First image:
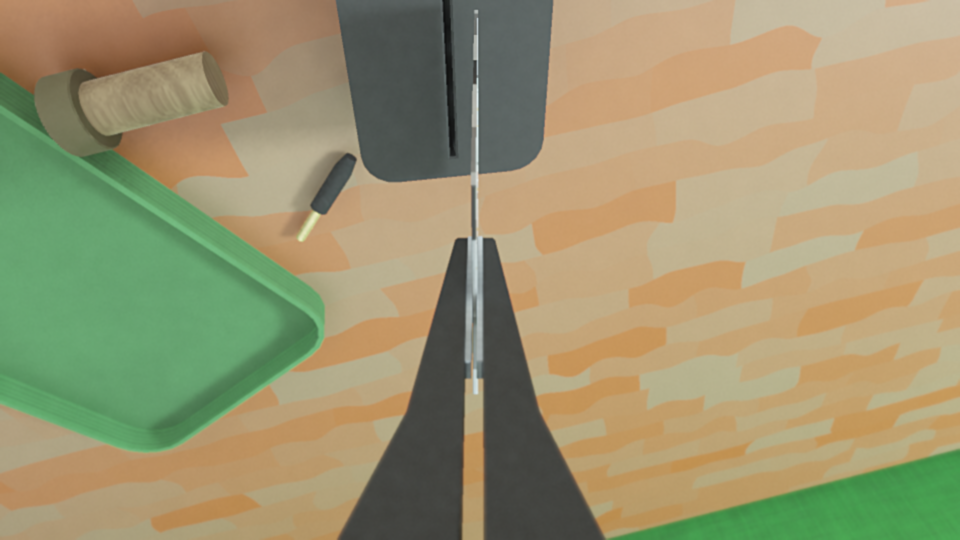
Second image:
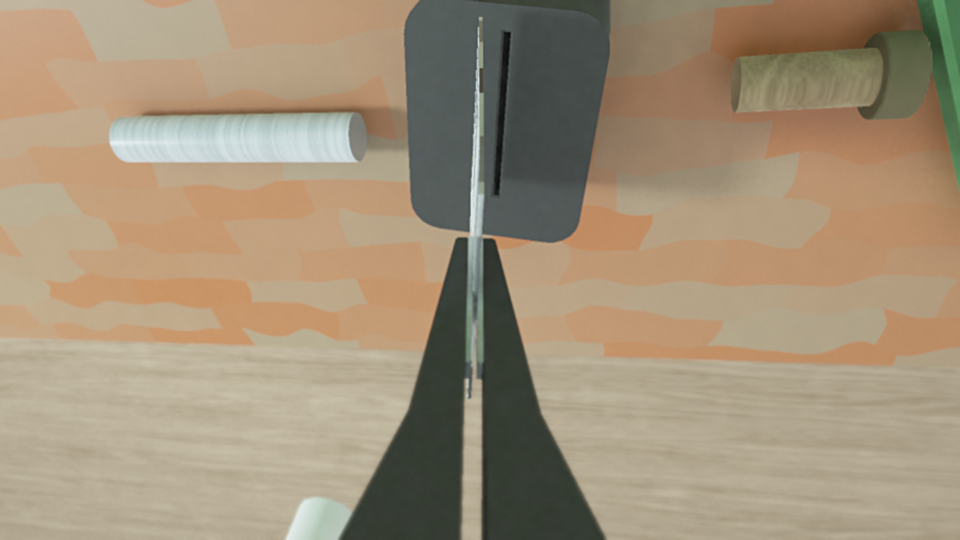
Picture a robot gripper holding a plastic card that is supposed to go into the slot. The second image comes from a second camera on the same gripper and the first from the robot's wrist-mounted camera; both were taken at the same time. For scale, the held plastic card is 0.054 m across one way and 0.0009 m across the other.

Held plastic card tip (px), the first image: [476, 104]
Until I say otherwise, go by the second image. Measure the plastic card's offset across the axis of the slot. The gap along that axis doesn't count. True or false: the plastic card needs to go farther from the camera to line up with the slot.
True
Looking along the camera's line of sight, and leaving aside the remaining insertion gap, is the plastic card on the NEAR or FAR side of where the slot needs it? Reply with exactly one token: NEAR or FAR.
NEAR
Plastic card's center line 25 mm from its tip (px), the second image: [475, 151]
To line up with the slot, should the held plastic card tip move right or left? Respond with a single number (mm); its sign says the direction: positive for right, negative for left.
8
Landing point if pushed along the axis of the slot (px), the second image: [479, 100]
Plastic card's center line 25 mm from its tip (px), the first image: [476, 145]
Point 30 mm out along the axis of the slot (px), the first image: [464, 124]
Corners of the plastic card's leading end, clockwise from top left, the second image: [478, 22], [482, 22], [474, 182], [471, 182]
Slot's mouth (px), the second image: [500, 122]
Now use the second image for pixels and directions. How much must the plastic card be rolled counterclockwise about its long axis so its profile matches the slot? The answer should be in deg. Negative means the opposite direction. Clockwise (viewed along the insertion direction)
1
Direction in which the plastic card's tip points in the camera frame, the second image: [0.00, -0.66, 0.76]
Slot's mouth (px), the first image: [449, 76]
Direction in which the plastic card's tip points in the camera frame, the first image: [0.00, -0.66, 0.76]
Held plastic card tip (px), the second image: [476, 109]
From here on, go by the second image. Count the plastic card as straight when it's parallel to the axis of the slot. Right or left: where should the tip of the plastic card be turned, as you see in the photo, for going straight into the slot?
right
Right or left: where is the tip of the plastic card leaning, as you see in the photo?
left
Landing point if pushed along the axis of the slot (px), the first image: [473, 94]
